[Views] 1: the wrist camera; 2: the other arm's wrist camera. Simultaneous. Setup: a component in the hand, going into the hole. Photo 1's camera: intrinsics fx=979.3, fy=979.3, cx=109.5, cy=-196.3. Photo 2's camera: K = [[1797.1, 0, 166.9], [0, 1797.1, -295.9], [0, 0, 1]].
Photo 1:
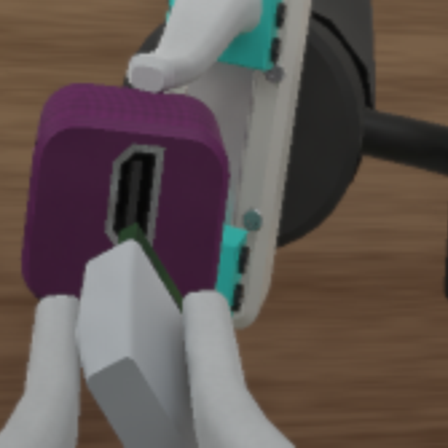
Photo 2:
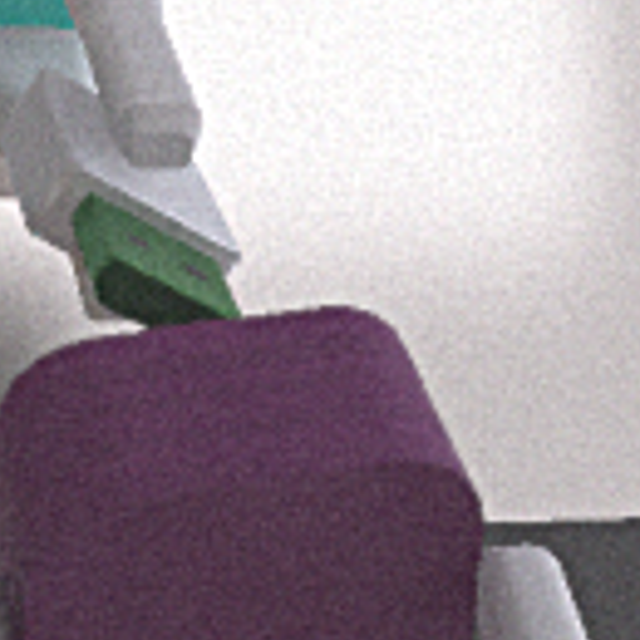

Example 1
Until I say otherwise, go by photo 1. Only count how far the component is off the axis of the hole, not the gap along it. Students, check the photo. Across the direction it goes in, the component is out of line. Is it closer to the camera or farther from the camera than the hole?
Farther

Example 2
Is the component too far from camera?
Yes

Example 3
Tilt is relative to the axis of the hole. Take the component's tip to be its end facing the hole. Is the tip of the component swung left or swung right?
It's swung right.

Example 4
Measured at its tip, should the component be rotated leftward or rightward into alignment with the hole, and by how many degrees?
Leftward, 3.9°

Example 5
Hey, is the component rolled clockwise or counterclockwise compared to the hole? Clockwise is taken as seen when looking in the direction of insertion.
counterclockwise
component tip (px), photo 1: (149, 272)
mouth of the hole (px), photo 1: (133, 199)
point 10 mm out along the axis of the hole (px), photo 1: (135, 231)
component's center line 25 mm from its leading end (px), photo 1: (143, 397)
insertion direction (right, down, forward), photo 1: [0.00, -0.05, 1.00]
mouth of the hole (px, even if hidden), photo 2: (248, 460)
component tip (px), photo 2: (163, 309)
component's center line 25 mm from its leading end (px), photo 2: (97, 145)
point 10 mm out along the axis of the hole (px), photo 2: (215, 365)
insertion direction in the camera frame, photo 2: [0.21, 0.36, -0.91]
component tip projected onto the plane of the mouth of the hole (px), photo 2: (206, 443)
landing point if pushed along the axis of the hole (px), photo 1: (145, 221)

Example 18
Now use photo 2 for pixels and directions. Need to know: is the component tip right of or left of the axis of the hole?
left

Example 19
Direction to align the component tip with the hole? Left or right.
right

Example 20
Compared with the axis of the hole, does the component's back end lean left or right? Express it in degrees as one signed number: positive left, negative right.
2.8

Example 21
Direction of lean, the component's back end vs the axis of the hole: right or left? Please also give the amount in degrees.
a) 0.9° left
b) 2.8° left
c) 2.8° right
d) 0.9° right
b
